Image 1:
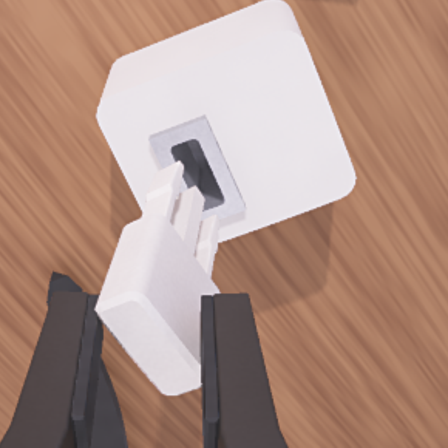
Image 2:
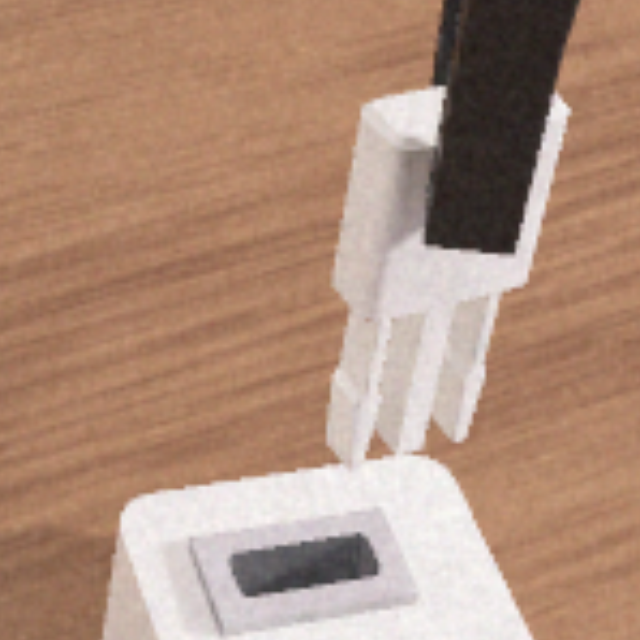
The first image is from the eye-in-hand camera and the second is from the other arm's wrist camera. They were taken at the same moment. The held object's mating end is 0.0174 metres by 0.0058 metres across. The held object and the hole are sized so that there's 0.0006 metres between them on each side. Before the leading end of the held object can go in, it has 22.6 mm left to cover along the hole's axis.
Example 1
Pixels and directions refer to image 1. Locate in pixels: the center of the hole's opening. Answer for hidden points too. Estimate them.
(198, 175)

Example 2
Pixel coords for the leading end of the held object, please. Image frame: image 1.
(188, 197)

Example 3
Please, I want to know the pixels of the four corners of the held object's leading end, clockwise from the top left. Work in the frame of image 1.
(155, 172), (179, 160), (220, 220), (195, 231)

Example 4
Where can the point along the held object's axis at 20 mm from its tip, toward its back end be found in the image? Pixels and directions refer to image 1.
(175, 253)

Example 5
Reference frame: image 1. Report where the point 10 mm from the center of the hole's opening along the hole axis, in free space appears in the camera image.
(197, 196)

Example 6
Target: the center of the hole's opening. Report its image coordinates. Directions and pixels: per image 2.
(304, 564)

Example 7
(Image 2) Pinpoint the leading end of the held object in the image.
(395, 439)

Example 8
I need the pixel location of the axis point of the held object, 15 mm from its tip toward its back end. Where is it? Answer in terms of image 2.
(417, 340)

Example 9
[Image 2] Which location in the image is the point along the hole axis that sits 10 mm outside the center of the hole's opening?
(318, 512)

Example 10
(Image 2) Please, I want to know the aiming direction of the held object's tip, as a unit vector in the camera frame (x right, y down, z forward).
[-0.10, 0.74, 0.67]

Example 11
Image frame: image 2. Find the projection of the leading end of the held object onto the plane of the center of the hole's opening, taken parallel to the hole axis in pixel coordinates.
(360, 561)

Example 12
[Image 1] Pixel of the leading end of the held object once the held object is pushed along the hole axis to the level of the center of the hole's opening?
(190, 149)

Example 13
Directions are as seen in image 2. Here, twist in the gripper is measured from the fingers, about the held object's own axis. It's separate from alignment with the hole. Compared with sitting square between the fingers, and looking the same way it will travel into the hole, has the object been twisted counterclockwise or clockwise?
counterclockwise

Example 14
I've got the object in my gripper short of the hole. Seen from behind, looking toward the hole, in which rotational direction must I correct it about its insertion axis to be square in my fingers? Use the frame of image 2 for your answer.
Clockwise

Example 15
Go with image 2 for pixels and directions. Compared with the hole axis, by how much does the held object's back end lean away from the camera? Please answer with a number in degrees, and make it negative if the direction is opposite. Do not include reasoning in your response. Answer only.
5.2

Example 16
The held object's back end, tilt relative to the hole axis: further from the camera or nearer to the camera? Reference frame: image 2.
further

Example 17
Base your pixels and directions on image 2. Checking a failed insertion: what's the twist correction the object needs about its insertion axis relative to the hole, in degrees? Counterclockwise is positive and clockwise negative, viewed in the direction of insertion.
-8.8°

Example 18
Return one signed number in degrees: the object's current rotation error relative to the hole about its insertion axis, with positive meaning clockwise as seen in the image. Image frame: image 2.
-8.8

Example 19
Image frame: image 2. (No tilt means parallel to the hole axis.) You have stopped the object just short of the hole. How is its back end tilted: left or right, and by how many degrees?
Left, 2.8°

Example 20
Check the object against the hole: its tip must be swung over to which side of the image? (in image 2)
Left

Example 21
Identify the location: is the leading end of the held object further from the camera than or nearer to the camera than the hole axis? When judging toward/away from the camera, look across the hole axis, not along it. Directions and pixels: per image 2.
further

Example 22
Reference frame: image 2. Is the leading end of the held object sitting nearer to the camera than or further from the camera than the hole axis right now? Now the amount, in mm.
further, 2.9 mm

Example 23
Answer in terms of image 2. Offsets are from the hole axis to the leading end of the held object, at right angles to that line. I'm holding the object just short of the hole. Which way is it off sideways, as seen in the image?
Right.

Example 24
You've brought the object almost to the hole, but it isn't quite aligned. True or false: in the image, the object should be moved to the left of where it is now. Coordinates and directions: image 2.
True

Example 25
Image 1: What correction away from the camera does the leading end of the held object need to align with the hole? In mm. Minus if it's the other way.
6.8

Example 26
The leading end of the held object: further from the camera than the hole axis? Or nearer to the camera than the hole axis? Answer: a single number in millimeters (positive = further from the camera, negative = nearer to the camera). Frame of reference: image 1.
-6.8

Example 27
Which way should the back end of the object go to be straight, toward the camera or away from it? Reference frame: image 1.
Toward the camera, by 2.1°.
